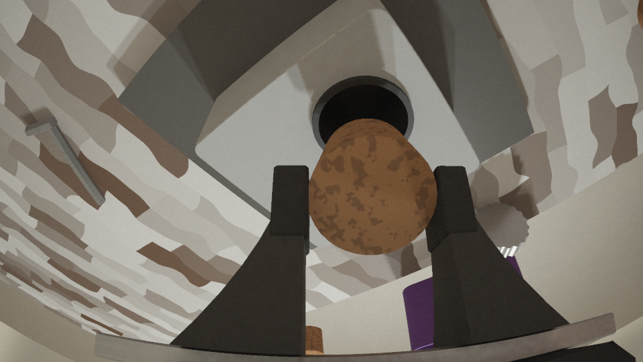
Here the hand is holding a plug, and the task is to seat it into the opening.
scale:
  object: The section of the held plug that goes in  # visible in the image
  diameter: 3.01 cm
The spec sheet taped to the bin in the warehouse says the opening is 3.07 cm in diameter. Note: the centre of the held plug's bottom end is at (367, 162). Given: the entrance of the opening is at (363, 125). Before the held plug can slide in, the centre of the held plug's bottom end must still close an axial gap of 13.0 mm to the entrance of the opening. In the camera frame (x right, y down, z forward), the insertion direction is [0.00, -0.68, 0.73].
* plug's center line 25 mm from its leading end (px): (372, 194)
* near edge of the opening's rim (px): (356, 85)
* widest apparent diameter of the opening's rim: 90 px
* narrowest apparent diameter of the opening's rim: 74 px
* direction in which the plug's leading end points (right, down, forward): [0.08, -0.37, 0.93]
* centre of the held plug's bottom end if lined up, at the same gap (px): (368, 148)
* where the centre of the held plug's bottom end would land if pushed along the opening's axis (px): (362, 138)
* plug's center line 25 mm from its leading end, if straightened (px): (377, 223)

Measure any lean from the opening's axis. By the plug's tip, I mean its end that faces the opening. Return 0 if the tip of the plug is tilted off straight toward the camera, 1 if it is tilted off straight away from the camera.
1

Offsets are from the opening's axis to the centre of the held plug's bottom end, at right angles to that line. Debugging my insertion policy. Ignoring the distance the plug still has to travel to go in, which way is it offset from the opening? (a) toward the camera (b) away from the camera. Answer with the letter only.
b

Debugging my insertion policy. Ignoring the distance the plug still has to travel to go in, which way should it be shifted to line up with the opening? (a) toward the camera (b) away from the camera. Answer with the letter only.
a

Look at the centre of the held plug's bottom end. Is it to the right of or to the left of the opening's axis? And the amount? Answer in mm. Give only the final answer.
left, 1.3 mm

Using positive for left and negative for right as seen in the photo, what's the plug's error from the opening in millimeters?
+1.3 mm
